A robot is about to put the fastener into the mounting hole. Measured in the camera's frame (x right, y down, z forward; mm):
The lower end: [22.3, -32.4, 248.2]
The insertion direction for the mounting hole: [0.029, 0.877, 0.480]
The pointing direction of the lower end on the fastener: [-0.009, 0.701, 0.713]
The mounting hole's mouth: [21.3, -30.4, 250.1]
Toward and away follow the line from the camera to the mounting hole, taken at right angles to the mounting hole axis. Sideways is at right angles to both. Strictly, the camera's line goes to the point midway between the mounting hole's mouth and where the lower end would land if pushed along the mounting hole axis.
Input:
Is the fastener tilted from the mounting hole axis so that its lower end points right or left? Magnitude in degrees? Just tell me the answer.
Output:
3° left
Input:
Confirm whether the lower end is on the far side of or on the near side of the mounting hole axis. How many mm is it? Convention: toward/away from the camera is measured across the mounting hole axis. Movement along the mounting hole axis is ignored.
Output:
0.7 mm to the near side
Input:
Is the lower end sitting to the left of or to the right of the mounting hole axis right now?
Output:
right
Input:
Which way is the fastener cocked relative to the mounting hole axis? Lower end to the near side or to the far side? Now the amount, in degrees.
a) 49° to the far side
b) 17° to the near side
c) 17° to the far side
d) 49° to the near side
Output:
c
